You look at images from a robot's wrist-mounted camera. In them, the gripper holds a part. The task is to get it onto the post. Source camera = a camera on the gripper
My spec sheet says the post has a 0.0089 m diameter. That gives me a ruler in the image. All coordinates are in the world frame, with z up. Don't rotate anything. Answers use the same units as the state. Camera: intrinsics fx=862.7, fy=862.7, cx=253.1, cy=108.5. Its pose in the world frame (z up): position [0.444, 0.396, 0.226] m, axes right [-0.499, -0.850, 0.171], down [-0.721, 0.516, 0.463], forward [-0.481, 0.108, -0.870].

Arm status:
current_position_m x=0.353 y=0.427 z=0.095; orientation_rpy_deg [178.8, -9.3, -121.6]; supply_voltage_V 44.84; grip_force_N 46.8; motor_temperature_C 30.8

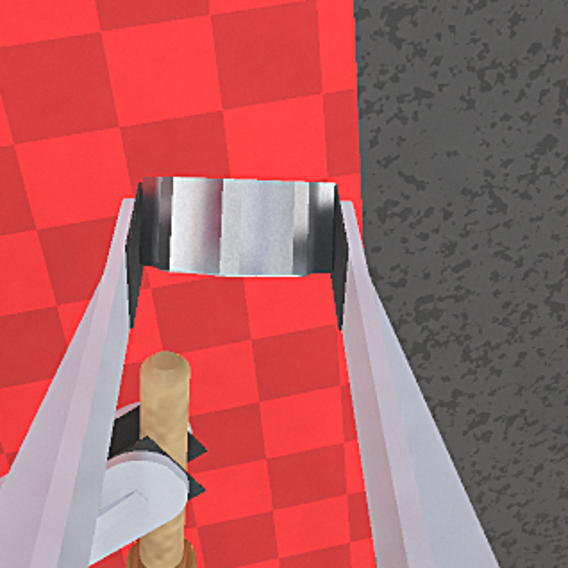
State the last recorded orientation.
[178.8, -9.3, -121.6]

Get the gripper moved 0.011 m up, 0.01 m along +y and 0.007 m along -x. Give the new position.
x=0.346 y=0.437 z=0.106

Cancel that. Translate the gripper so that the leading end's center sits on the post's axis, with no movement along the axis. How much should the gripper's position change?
x=0.008 y=0.011 z=0.008
